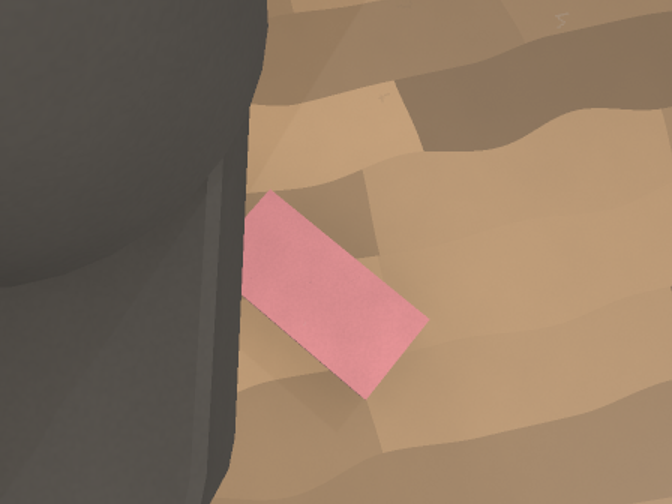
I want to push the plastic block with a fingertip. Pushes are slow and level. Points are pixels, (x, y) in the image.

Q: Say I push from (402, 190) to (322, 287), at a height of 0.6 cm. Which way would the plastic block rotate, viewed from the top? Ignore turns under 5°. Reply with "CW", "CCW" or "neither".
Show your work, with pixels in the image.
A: In the image, it goes mostly down.
The center of mass is at (315, 294).
The push's line passes through the center of mass.
Pushing down, through the center of mass, slides it with almost no turn.
Answer: neither
